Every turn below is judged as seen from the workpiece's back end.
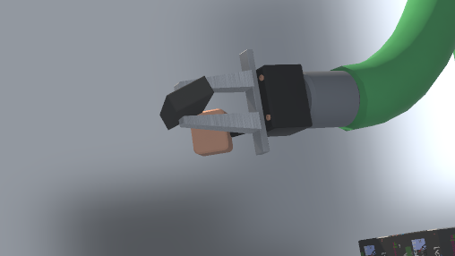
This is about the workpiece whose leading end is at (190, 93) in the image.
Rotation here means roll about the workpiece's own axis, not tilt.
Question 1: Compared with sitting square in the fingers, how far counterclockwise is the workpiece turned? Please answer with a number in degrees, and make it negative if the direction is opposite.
-21
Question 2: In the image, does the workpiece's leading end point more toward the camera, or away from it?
toward
